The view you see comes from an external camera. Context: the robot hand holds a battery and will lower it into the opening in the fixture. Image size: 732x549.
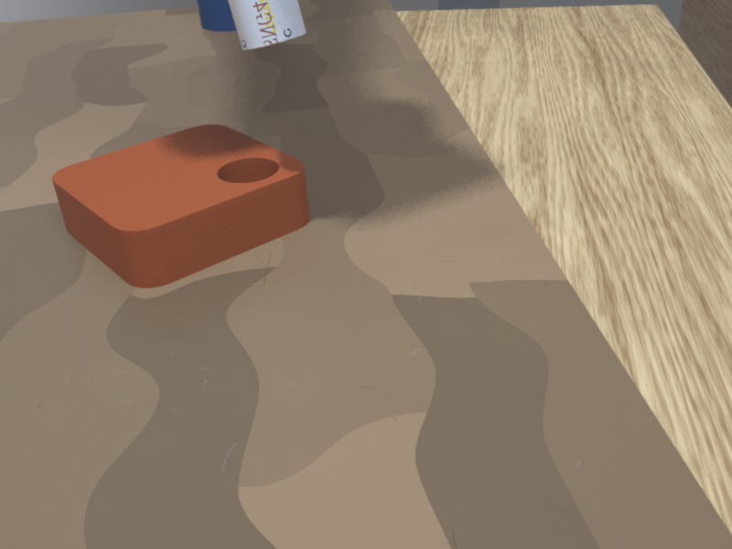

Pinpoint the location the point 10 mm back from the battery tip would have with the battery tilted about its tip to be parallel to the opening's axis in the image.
(270, 10)

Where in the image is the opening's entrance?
(248, 170)

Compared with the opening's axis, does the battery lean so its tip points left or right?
right

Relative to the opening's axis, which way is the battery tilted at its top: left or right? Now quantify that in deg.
left, 9°

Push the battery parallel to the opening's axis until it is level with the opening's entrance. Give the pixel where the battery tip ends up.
(290, 174)

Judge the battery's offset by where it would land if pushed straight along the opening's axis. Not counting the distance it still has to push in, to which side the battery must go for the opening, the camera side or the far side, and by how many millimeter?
To the far side, 8.4 mm.

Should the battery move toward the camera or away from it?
away

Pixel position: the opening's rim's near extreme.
(249, 182)

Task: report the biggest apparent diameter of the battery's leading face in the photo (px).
65 px

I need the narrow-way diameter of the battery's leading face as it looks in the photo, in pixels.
4 px

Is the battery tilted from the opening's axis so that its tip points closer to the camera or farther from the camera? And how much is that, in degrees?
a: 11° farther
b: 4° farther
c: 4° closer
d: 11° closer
d

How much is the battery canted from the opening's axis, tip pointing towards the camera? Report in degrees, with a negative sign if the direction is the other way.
11

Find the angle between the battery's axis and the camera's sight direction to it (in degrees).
86°
